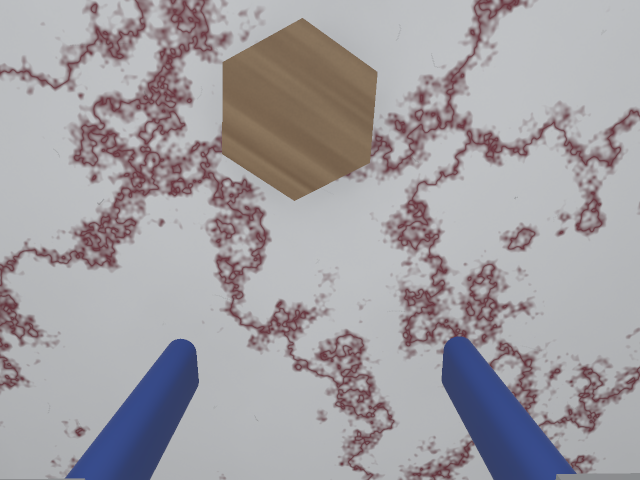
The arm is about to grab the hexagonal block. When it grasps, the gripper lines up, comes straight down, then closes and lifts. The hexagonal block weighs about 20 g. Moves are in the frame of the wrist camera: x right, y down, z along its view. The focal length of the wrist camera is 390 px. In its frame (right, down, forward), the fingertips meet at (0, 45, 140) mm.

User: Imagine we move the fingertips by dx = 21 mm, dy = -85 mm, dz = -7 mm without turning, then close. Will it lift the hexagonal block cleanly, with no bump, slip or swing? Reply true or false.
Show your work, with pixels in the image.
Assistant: Open fingertips: (251, 124) and (510, 122)
Their height above the table: 12 mm
Way in: a finger hits the hexagonal block at (228, 90).
Answer: false
